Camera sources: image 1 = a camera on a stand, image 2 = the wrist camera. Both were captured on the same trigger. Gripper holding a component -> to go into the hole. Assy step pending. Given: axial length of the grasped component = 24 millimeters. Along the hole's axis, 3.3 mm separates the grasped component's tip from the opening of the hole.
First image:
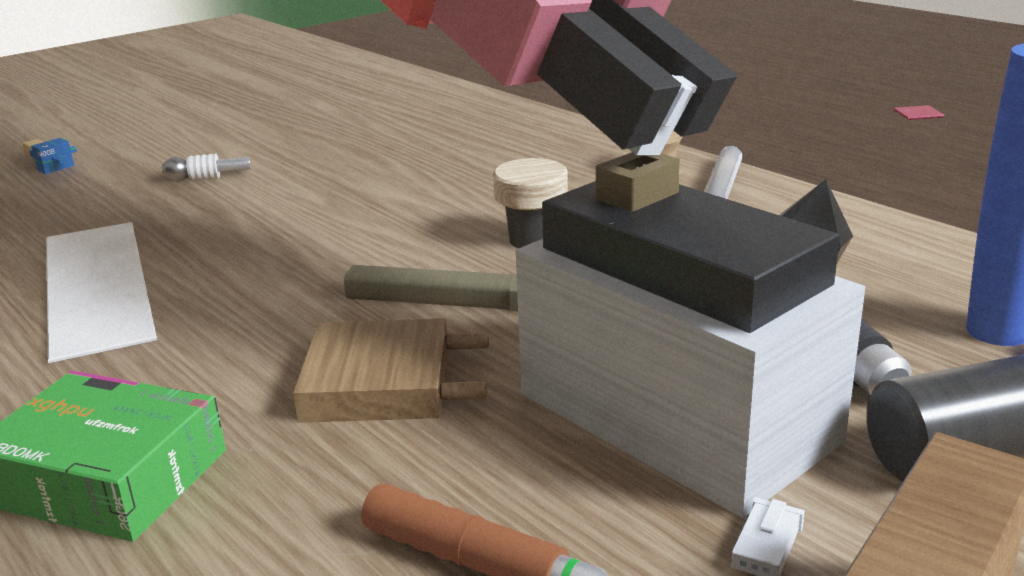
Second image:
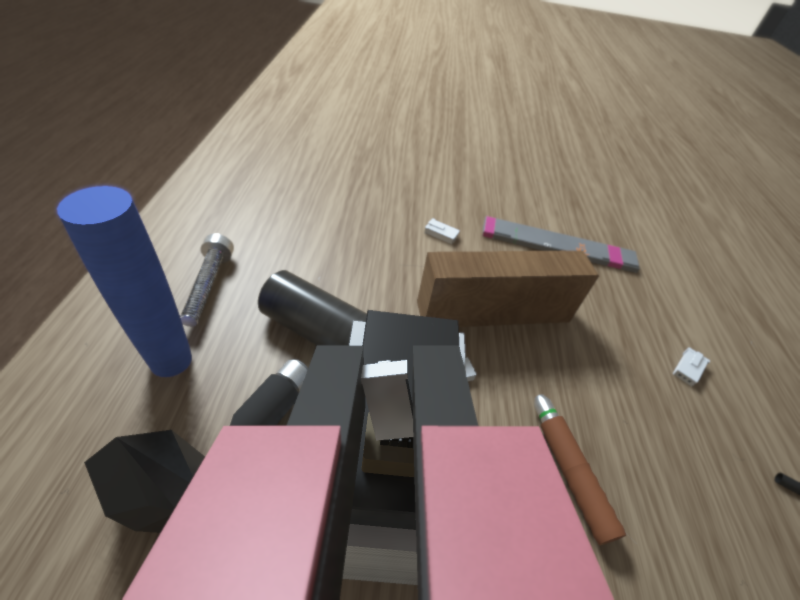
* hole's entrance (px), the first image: [637, 162]
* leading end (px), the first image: [641, 150]
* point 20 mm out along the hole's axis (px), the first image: [638, 97]
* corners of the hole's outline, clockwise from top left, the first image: [616, 165], [644, 155], [659, 159], [631, 170]
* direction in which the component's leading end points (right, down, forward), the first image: [-0.39, 0.79, 0.46]
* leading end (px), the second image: [396, 432]
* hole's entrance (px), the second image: [401, 437]
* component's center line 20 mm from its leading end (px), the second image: [385, 379]
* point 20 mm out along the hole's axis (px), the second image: [409, 405]
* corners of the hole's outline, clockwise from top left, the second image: [381, 426], [421, 430], [421, 449], [379, 444]
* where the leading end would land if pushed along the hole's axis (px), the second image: [395, 437]
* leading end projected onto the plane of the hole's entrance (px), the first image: [641, 161]
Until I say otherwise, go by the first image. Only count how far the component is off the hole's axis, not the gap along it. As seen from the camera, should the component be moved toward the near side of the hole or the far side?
near
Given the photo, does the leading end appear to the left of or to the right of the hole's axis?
right
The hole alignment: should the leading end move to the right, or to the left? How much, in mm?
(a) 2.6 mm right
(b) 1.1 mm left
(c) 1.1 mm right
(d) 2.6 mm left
b
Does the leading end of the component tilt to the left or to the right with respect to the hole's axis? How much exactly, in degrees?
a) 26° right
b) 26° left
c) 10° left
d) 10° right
b
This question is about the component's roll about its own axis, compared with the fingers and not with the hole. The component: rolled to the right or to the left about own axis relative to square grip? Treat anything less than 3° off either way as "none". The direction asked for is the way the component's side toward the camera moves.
none
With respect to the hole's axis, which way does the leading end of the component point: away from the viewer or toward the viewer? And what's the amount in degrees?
0°
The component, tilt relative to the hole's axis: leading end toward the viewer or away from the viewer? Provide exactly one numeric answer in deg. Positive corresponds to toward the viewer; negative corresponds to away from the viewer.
0
